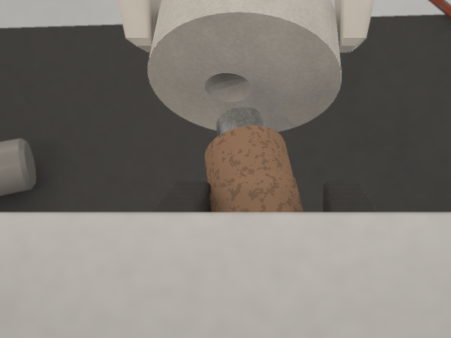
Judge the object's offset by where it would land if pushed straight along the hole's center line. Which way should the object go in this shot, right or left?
It should go left.

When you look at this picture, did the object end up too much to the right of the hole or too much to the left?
right

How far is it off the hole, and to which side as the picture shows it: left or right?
2.7 mm to the right

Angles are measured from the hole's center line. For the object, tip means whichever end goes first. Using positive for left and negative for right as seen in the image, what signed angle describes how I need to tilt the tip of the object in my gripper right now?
-11.8°

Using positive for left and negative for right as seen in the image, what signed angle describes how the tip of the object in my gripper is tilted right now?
11.8°
